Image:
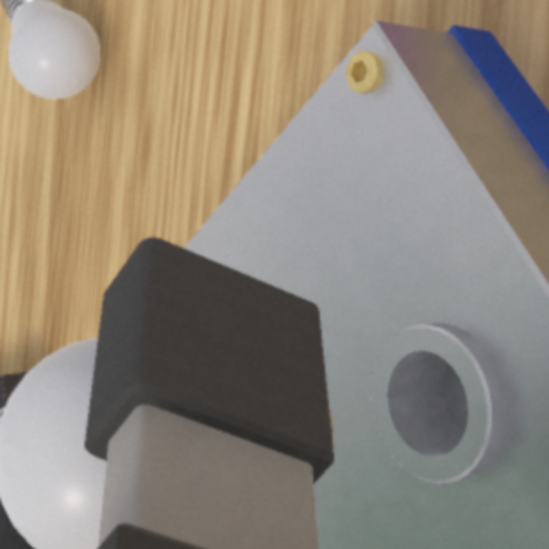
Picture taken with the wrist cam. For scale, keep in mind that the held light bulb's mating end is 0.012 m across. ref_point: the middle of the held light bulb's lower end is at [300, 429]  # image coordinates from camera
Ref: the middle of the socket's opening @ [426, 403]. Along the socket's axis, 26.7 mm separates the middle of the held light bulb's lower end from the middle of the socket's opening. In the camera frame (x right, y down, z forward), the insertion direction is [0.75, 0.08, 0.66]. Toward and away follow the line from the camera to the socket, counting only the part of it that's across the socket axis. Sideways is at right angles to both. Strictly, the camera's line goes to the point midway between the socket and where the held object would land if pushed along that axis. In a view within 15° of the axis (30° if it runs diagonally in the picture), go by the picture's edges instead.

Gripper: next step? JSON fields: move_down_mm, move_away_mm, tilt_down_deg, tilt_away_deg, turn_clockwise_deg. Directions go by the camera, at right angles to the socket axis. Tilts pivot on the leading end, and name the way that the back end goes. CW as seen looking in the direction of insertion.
{"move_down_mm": -0.4, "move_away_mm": 3.8, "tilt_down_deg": 3, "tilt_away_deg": -1, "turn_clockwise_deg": 0}
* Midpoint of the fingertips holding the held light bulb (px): [138, 393]
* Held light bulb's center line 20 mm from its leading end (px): [154, 445]
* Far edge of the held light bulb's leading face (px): [267, 436]
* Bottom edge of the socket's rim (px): [438, 456]
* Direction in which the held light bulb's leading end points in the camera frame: [0.76, 0.13, 0.63]
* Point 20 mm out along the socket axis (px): [318, 423]
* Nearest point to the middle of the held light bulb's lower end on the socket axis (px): [277, 430]
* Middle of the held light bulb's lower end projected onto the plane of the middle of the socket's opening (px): [449, 402]
